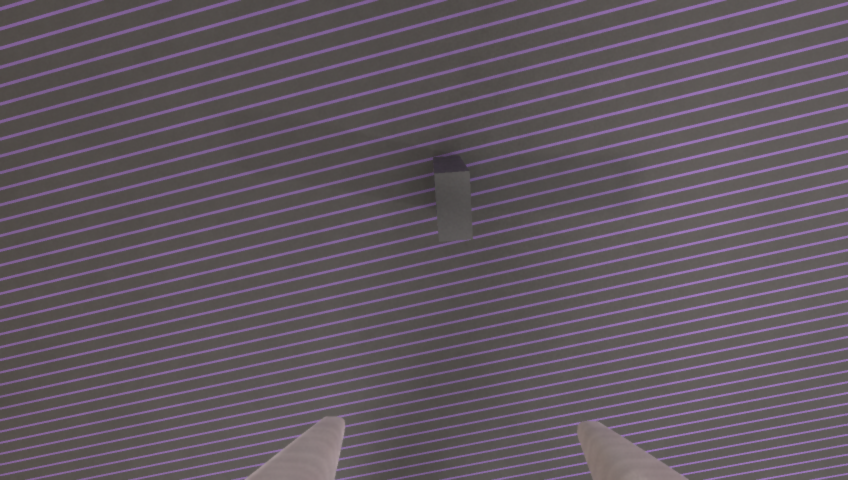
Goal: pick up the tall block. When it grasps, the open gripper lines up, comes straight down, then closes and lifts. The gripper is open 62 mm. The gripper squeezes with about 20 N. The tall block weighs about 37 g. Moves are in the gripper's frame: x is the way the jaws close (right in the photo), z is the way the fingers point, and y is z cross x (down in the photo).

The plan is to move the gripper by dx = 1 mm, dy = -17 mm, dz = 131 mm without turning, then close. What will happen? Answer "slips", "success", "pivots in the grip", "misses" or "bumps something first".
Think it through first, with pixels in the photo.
Open fingertips: [390, 232] and [504, 233]
Their height above the table: 51 mm
Way in: clear.
The fingers overlap it by 22 mm from their tips.
Width at the pads: 16 mm
Once gripped, the pads press on it head-on.
Weight: about 37 g
Center of mass: [450, 193], 17 mm horizontally from the middle of where it's gripped
The pads can hold that.
Answer: success
